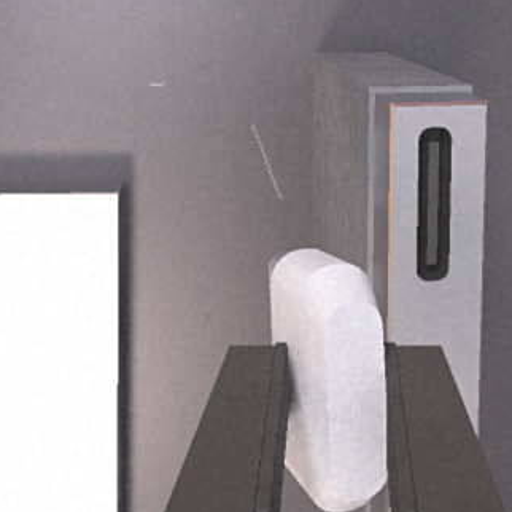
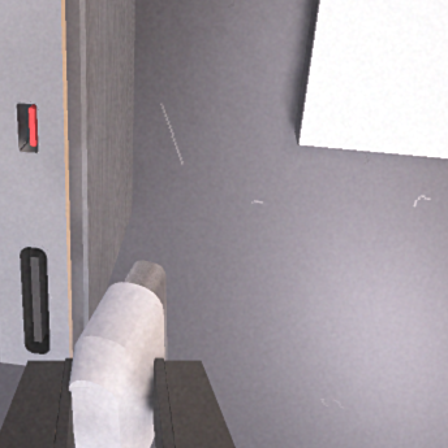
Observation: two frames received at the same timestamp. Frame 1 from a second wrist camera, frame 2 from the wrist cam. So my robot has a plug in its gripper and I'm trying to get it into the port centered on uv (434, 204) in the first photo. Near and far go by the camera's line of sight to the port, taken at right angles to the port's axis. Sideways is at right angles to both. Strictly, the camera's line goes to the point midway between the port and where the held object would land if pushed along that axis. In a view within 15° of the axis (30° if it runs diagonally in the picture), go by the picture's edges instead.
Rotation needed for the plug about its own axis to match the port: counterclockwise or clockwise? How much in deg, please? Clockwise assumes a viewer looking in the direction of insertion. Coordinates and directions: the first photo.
Clockwise, 1 deg
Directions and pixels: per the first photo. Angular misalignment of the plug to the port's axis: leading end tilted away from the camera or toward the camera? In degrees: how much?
Away, 1 deg
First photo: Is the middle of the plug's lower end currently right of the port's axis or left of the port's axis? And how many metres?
Left, 0.038 m
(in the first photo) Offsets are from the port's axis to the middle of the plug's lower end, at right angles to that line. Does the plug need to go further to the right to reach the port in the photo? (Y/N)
Y
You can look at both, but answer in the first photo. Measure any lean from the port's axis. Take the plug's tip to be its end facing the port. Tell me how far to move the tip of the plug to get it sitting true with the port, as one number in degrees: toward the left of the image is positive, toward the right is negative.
-15°
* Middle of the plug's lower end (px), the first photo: (291, 345)
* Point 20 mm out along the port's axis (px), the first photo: (464, 233)
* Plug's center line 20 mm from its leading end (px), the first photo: (331, 379)
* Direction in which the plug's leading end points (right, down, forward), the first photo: [-0.37, 0.04, 0.93]
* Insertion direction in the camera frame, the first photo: [-0.17, -0.12, 0.98]
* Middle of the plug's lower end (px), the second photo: (151, 321)
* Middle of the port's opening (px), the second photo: (35, 302)
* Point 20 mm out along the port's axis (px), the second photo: (12, 350)
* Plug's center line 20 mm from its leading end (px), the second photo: (117, 393)
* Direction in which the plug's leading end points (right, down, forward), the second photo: [0.37, -0.47, 0.80]
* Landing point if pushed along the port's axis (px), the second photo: (163, 259)
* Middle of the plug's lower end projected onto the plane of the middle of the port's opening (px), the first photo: (276, 290)
